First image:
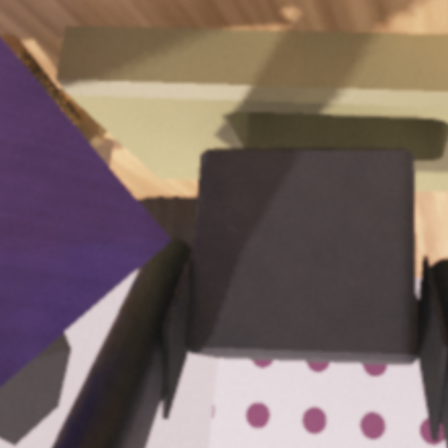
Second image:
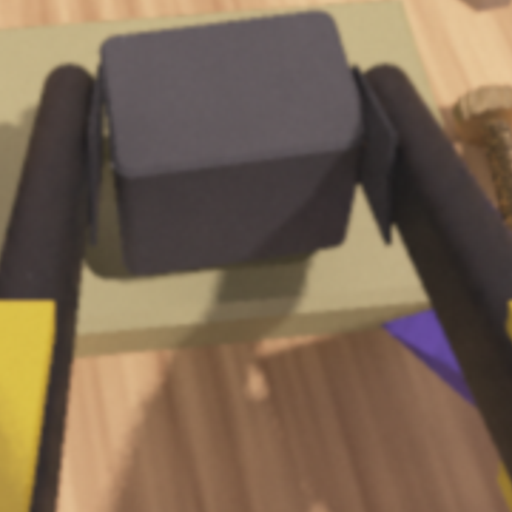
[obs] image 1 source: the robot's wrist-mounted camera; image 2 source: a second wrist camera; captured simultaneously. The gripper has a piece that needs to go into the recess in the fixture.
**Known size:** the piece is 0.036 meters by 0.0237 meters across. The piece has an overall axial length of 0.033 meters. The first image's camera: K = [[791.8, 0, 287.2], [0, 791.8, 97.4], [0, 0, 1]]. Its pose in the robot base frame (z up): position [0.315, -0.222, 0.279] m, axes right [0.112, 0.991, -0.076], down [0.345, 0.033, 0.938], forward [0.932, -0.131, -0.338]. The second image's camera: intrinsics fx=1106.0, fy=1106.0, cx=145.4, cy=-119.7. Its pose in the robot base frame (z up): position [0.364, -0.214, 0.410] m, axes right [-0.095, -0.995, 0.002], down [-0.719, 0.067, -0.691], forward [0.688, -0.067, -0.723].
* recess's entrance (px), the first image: (339, 138)
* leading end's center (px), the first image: (311, 165)
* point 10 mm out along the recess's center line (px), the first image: (336, 191)
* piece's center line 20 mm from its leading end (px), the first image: (308, 280)
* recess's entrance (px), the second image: (194, 196)
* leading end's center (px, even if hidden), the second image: (225, 195)
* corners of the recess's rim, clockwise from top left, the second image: (77, 137), (292, 119), (322, 260), (85, 282)
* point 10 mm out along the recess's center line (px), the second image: (197, 167)
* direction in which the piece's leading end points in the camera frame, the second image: [0.03, 0.69, 0.73]
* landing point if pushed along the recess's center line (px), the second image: (223, 214)
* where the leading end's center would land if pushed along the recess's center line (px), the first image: (314, 131)

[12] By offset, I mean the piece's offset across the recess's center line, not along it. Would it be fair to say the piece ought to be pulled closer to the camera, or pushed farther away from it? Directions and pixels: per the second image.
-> pushed

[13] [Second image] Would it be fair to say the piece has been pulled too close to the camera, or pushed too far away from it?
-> pulled

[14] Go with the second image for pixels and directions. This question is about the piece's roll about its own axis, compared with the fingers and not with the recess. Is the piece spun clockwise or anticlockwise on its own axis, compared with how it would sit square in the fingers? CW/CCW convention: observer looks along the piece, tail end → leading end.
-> anticlockwise

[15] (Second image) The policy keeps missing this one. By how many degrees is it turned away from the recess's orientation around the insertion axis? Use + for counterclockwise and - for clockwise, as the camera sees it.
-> 2°

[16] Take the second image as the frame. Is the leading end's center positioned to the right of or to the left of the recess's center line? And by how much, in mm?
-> right, 5.1 mm

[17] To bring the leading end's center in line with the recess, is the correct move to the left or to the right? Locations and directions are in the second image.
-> left

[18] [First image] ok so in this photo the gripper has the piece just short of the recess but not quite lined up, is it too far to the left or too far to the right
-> too far to the left

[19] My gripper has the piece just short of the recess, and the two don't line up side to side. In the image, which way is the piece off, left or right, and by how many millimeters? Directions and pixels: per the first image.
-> Left, 4.7 mm

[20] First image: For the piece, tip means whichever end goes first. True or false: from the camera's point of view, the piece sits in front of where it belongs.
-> True

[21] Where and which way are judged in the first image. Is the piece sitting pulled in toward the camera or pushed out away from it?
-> Pulled in toward the camera, 3.2 mm.
